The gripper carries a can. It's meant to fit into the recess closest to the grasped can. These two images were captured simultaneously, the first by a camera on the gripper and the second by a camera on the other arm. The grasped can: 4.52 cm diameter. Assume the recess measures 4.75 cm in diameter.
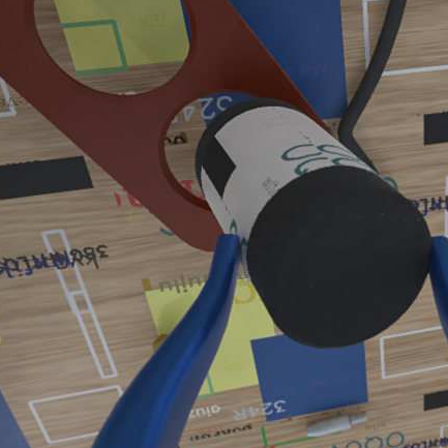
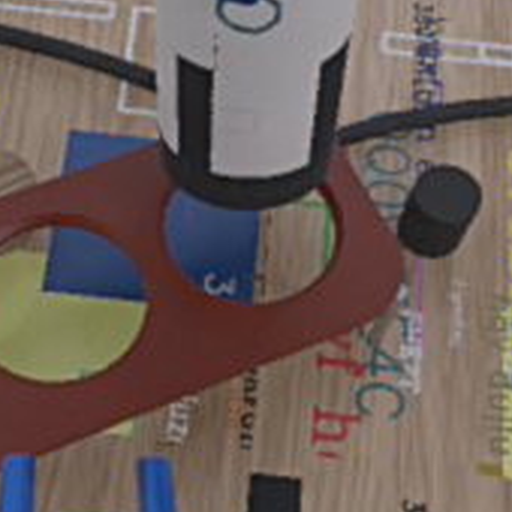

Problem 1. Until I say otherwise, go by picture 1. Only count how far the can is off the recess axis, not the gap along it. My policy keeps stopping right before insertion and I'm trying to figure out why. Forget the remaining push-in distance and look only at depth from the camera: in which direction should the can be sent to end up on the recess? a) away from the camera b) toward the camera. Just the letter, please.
a

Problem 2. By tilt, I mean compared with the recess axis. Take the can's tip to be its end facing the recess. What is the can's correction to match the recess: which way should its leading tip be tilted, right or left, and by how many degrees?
Right, 13 degrees

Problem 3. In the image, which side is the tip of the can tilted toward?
Left

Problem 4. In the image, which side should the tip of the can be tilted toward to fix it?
Right

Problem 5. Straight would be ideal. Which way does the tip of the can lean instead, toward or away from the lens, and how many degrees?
Away from the lens, 5°

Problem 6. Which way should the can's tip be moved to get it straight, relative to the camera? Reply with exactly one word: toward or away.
toward

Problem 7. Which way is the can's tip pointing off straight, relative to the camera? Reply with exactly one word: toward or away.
away

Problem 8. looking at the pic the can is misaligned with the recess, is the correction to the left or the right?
to the left
